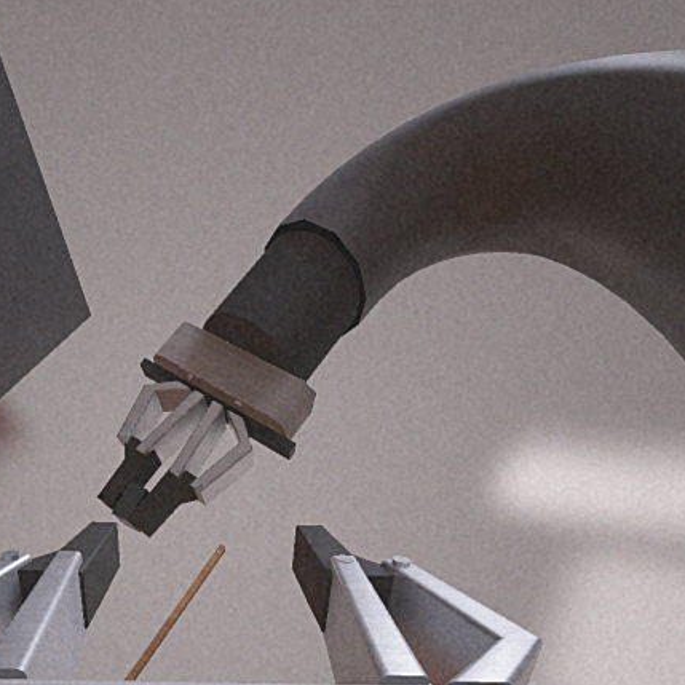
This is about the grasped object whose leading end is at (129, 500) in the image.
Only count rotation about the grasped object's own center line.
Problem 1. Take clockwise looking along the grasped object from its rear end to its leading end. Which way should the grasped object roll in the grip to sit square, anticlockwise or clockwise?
Anticlockwise
